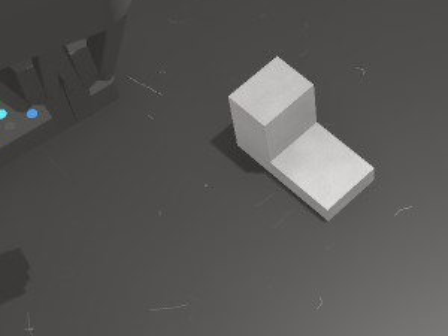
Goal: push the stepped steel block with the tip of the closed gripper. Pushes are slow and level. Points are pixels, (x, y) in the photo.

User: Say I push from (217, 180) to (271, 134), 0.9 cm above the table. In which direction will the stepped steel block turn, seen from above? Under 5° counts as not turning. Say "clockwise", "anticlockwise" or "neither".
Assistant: clockwise
